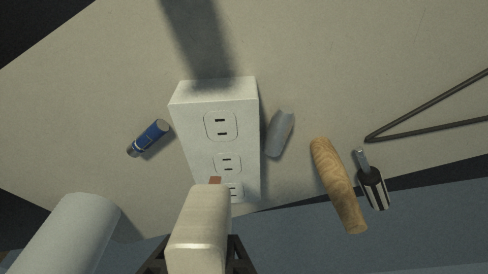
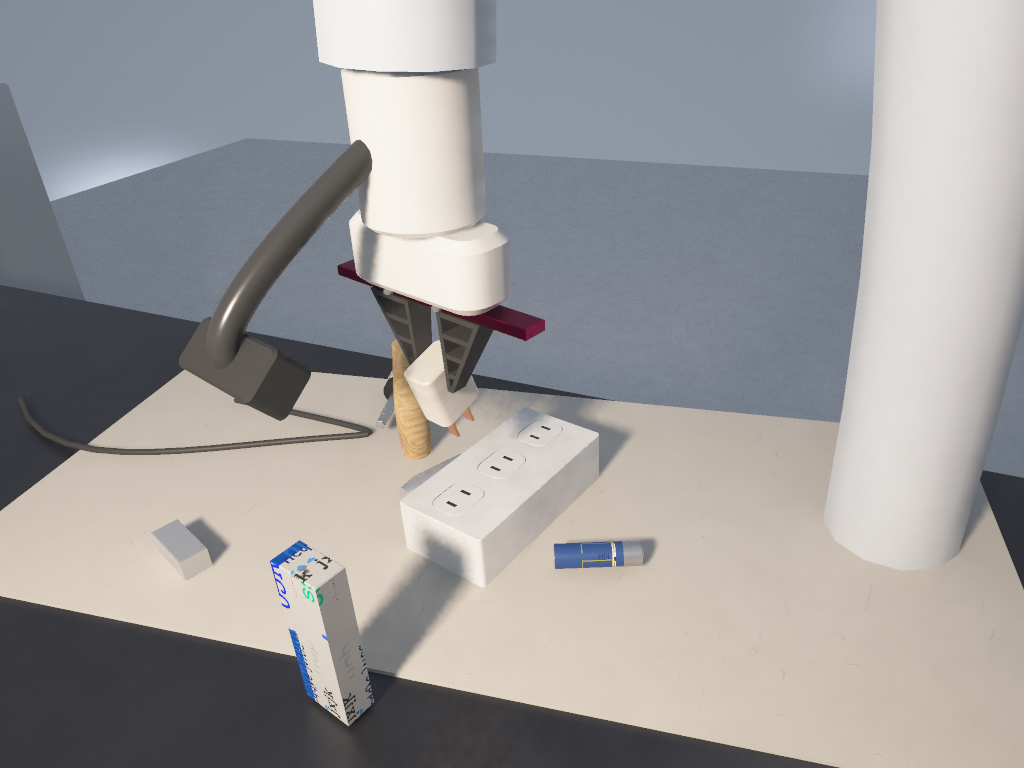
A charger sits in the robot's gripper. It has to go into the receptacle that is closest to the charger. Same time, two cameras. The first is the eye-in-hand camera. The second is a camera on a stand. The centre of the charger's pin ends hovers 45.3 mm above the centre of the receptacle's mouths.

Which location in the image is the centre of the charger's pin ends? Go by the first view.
x=216, y=186

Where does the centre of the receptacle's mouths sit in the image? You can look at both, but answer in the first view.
x=221, y=127

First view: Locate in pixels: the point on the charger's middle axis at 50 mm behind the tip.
x=198, y=267

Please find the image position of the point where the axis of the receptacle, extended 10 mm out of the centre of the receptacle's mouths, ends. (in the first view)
x=220, y=136

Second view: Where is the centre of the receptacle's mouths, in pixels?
x=458, y=498

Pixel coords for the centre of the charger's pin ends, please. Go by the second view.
x=462, y=426

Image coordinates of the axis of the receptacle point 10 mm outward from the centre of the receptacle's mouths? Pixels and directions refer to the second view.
x=457, y=484

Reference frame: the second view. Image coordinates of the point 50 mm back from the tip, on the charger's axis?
x=434, y=365

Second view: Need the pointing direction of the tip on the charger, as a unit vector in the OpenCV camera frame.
[0.25, 0.67, 0.70]

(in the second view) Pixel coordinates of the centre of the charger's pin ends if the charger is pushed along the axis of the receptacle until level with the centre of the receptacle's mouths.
x=469, y=490

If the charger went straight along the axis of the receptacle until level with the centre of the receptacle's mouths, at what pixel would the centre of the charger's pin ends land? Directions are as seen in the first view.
x=221, y=136

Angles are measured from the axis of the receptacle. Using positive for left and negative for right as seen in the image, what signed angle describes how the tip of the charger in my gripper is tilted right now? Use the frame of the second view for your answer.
-14°

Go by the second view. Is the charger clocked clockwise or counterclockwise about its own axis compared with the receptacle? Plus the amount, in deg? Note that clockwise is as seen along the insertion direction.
Clockwise, 4°

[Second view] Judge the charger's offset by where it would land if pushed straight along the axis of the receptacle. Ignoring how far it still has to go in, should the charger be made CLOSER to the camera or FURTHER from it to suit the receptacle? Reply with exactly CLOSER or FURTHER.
CLOSER

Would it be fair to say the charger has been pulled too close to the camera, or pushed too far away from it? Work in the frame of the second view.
pushed

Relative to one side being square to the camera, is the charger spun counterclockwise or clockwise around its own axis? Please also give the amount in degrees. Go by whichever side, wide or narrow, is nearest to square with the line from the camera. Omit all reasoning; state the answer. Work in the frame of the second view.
Counterclockwise, 31°

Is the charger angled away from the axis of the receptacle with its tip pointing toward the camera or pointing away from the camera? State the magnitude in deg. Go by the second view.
Away, 14°

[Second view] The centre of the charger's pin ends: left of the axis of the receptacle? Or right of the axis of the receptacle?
Right

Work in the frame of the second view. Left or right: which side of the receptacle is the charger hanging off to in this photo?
right
